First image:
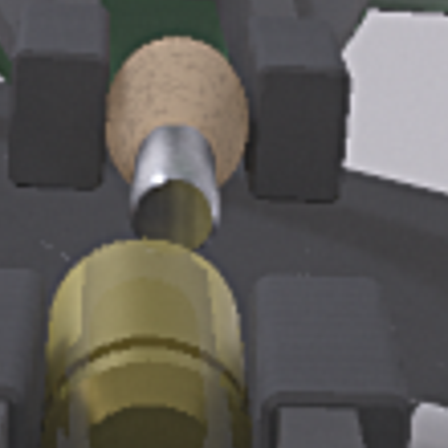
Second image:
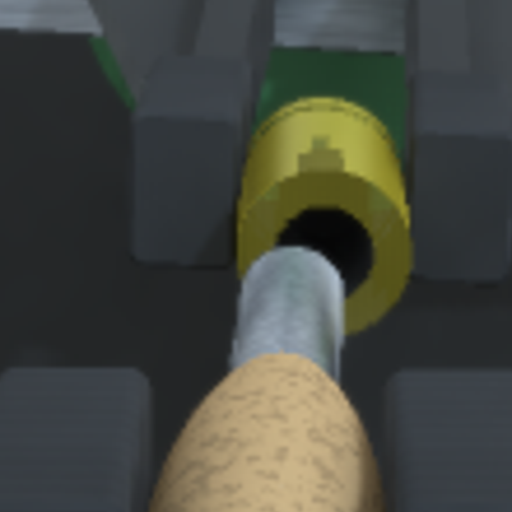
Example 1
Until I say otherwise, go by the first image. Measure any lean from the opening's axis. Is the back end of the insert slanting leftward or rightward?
It slants rightward.
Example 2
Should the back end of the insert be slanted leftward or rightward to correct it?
It should be slanted leftward.
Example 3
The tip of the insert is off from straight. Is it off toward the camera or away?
toward
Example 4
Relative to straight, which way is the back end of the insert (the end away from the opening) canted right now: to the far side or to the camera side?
Far side
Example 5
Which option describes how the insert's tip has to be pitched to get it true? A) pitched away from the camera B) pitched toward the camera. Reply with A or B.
A
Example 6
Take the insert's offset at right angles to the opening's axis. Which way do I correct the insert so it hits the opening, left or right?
left
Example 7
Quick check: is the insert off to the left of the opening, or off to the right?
It's off to the right.
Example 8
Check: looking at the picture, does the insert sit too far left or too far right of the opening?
Too far right
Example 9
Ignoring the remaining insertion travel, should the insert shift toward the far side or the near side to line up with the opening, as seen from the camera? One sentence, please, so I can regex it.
It should shift toward the far side.
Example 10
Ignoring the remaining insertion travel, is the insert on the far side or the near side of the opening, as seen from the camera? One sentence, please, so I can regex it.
It is on the near side.
